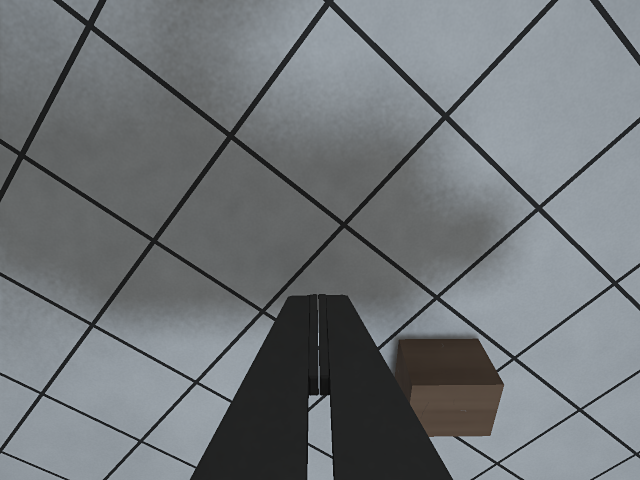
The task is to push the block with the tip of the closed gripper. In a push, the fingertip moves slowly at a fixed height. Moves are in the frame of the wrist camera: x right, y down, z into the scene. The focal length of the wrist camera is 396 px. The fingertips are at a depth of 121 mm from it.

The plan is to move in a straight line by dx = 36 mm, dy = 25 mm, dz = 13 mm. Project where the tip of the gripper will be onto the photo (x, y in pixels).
(425, 370)

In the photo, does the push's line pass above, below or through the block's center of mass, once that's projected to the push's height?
Through it

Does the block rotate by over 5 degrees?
No.
